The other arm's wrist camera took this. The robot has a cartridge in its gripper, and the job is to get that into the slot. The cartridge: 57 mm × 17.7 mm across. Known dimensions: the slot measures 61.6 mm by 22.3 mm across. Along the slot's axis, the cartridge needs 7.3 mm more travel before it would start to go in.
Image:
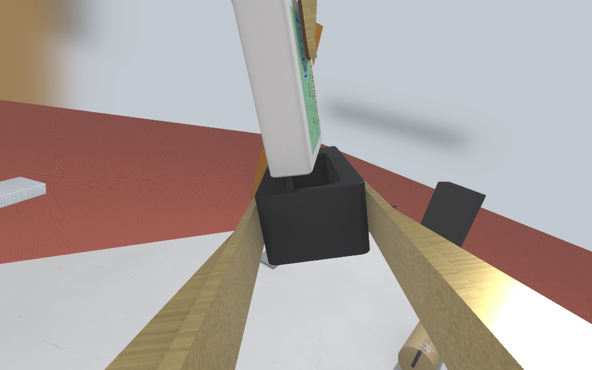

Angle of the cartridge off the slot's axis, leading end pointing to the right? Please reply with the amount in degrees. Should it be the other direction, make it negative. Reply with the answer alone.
1

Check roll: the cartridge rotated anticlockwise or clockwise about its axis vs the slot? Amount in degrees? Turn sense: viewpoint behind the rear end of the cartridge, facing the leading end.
Clockwise, 11 degrees

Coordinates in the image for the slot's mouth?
[309, 167]

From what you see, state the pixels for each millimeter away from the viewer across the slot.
0.5

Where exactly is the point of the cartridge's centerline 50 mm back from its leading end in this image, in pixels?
[282, 43]

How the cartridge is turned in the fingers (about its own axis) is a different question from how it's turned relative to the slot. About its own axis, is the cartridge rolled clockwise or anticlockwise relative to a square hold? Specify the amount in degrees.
Clockwise, 4 degrees

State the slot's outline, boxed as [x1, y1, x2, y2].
[285, 153, 337, 188]

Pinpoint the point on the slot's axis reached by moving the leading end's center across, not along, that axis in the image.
[307, 153]

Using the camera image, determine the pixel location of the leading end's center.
[301, 155]

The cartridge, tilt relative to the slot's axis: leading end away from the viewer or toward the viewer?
Away

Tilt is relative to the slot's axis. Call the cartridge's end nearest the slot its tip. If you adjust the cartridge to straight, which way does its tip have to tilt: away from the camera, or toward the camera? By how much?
Toward the camera, 5 degrees

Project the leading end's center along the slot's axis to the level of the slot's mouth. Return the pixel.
[303, 169]
